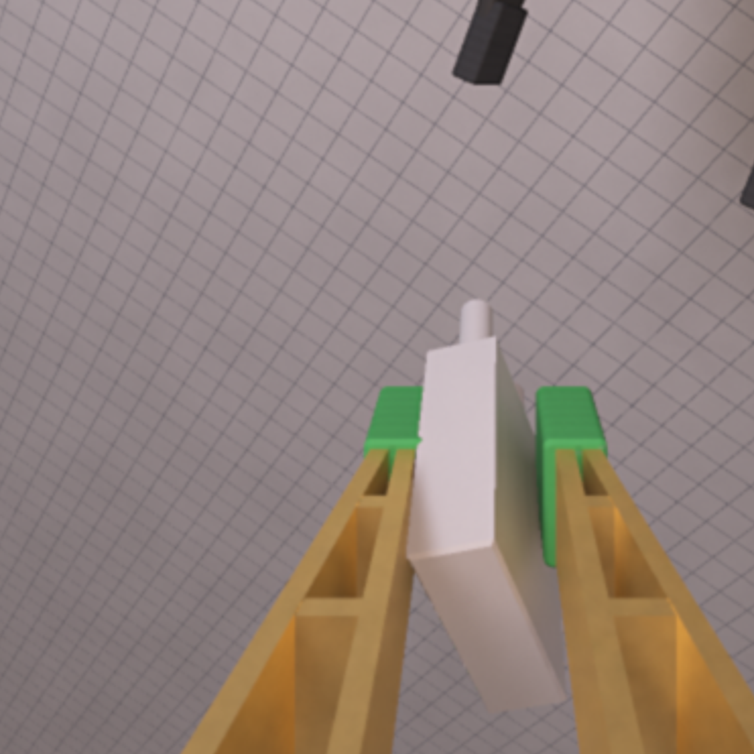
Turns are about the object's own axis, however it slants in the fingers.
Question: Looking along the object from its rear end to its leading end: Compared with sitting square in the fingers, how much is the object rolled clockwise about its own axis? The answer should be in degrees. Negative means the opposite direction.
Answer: -17

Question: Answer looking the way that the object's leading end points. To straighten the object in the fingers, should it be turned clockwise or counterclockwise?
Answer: clockwise

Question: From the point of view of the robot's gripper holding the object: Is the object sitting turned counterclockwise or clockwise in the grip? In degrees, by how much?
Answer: 17° counterclockwise
